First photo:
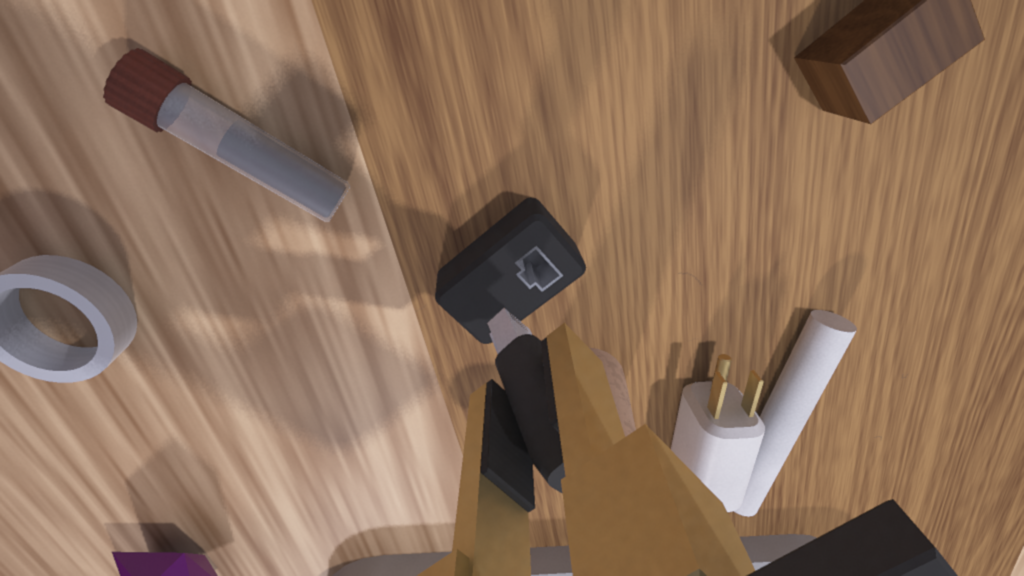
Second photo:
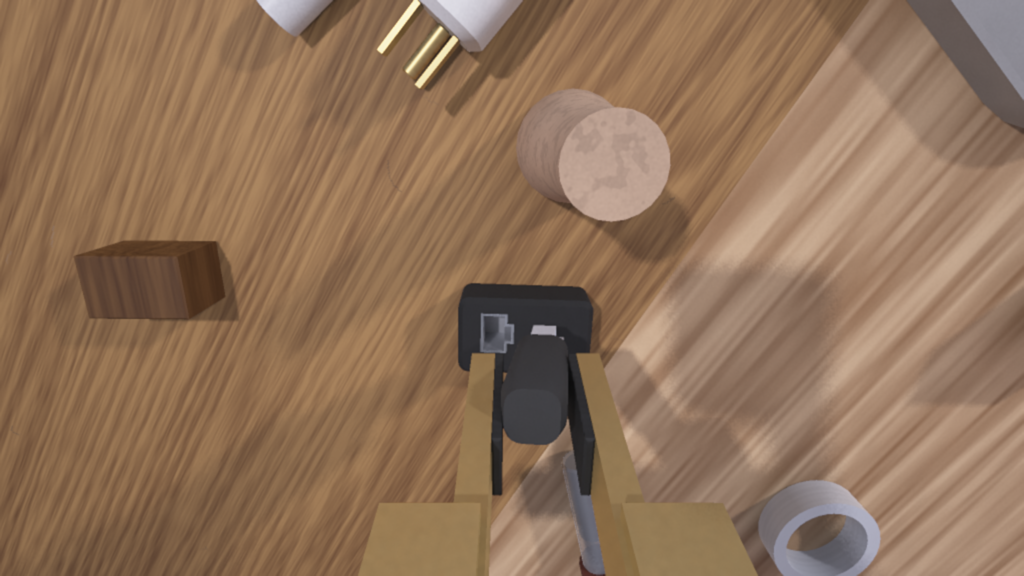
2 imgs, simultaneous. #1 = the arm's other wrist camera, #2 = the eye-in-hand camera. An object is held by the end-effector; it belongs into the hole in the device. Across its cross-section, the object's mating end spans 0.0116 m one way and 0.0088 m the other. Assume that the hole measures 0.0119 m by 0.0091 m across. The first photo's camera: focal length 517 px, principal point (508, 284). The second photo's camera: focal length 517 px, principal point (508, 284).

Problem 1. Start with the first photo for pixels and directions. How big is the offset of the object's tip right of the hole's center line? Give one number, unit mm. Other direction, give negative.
-12.3

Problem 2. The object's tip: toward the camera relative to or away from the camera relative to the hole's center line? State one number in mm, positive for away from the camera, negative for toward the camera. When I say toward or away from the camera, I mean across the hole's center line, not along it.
+9.5

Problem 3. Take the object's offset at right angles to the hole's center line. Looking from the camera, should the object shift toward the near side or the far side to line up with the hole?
Near side

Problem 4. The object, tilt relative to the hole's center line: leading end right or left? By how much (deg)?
Left, 10 degrees

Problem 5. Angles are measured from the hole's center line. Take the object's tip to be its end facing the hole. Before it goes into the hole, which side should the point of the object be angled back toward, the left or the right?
It should be angled back toward the right.

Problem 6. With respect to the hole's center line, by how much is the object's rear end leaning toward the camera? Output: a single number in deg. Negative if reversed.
-5

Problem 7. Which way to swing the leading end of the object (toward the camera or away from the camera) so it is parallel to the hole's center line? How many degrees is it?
Away, 5 degrees
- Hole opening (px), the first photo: (539, 269)
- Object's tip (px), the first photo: (508, 325)
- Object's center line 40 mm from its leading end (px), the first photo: (553, 423)
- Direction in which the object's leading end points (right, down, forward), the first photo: [-0.26, -0.49, 0.83]
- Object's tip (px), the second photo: (544, 344)
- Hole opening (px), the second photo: (493, 333)
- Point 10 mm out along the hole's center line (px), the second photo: (492, 346)
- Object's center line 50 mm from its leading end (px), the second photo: (533, 408)
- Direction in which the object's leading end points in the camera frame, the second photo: [0.11, -0.14, 0.98]
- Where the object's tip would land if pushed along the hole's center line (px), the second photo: (542, 328)
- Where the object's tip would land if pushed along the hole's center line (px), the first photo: (505, 303)

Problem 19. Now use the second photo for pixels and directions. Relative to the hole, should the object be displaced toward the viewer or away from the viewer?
Away from the viewer

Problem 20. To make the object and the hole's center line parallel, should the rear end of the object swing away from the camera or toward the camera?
Away

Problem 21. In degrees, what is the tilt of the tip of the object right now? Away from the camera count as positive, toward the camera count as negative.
+9°
